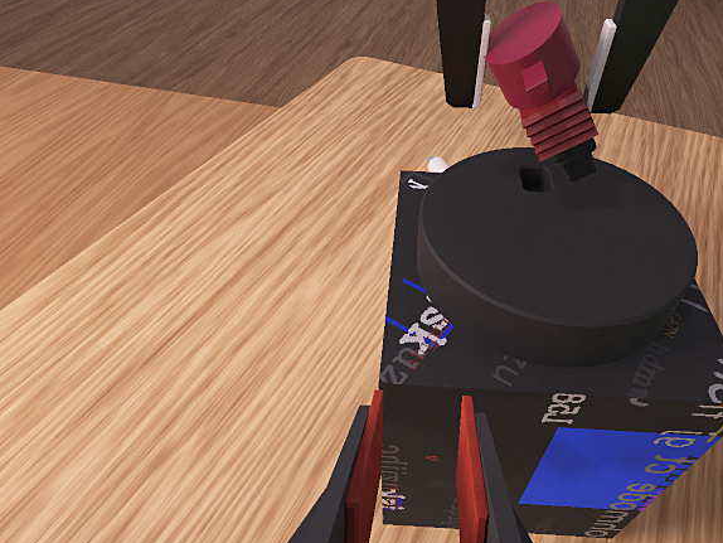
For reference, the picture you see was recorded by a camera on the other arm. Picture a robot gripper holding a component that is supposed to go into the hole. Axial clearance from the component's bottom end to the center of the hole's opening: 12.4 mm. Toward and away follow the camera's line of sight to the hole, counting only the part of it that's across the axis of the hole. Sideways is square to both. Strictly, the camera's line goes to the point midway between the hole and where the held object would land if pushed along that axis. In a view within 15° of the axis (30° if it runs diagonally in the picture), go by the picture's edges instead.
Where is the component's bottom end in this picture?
[580, 165]

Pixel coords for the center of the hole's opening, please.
[536, 178]

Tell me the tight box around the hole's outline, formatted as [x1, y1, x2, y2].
[519, 165, 553, 191]

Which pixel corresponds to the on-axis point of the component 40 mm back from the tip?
[523, 40]

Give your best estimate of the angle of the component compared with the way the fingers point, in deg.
34°

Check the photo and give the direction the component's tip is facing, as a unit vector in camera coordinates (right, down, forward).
[0.54, 0.58, 0.61]

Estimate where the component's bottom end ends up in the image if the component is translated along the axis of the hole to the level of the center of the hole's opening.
[568, 200]

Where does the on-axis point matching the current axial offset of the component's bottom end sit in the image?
[545, 143]

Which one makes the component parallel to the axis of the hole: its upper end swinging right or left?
right

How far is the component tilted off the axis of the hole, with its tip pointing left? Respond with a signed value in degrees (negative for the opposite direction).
-32

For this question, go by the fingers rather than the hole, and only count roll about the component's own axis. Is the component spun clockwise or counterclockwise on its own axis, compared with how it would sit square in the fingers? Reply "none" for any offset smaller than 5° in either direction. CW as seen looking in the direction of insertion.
none

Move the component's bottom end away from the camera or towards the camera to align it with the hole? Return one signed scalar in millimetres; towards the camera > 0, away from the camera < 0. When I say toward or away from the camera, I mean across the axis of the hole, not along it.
-7.9

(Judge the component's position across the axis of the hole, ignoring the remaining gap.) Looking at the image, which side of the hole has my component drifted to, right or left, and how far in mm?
Right, 11.3 mm
